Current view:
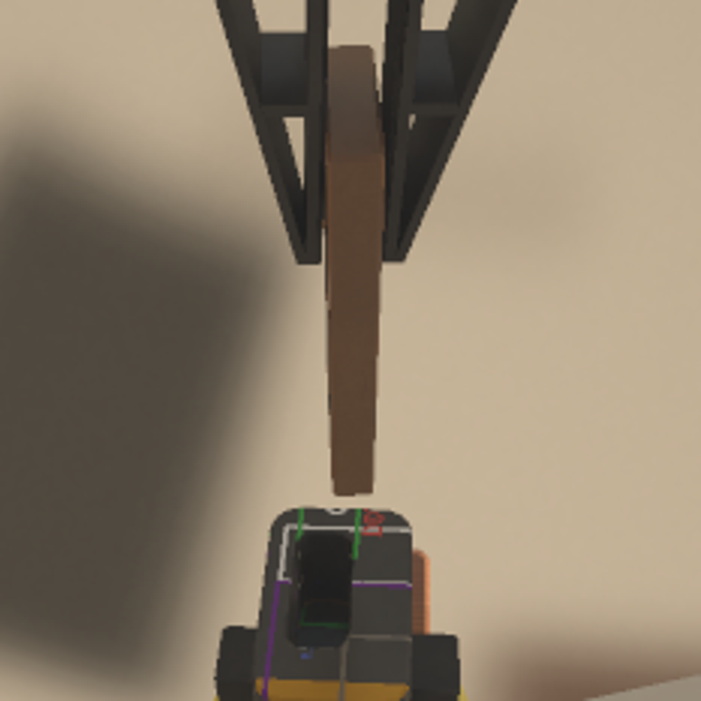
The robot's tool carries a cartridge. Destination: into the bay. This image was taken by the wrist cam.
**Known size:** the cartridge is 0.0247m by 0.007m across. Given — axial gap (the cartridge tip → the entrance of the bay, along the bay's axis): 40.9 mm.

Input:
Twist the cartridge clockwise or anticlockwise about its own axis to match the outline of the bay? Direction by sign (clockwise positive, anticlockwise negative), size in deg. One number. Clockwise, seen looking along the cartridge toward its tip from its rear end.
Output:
5
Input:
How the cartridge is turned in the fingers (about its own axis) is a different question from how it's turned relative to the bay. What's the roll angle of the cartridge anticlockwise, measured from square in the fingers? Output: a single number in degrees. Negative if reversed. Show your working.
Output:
Across its tip, its midline runs from (333, 442) to (366, 441)
Square in the fingers, that would run from (333, 442) to (366, 441)
So it's rolled about 0°
So: 0
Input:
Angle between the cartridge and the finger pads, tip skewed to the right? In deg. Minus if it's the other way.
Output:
2
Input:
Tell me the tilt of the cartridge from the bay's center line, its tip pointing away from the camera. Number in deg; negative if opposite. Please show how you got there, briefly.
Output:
Tip at (349, 441)
50 mm back along its center line: (350, 206)
If it were straight, that would be at (346, 180)
The difference has a component of 23.9 px nearer to the camera
At about 3.73 px/mm, that's 23.9 / 3.73 = 6.4 mm
Its rear end leans asin(6.4 / 50) = 7° that way, so its tip points further from the camera
So: 7
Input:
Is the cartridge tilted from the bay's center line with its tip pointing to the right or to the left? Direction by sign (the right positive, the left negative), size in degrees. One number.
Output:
0
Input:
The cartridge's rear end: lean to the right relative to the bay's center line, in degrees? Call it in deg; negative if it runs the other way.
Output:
0
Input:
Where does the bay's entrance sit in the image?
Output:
(320, 587)
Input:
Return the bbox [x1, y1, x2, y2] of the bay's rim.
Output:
[285, 532, 353, 647]
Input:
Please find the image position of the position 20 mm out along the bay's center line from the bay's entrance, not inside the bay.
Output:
(317, 520)
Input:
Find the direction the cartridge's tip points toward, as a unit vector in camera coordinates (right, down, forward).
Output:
[0.04, 0.58, 0.82]
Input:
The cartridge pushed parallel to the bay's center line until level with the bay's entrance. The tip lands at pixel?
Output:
(351, 589)
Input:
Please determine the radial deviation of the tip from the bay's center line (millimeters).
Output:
6.3 mm
